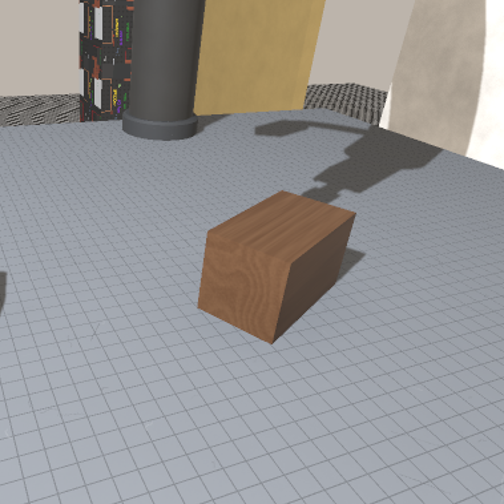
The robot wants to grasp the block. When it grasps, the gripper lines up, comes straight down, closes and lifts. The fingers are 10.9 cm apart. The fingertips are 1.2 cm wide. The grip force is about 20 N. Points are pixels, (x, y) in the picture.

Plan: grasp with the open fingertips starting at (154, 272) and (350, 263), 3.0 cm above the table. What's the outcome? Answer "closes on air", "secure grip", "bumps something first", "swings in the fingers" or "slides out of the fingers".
slides out of the fingers
